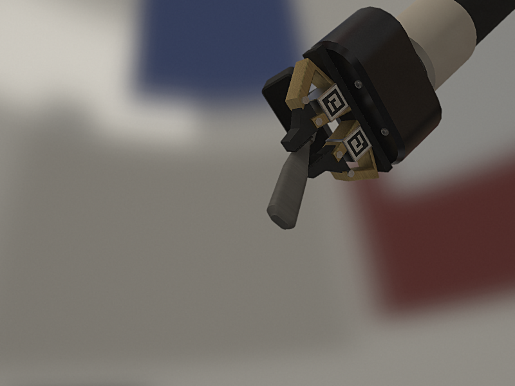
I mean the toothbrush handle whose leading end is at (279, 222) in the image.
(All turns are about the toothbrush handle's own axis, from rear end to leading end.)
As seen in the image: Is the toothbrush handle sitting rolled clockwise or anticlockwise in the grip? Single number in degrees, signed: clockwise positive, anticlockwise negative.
-16
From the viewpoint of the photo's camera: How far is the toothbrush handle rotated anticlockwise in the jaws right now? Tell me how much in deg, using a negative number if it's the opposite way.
16
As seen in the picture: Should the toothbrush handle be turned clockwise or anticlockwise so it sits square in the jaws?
clockwise
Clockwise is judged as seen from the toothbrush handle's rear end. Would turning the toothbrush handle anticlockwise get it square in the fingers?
yes
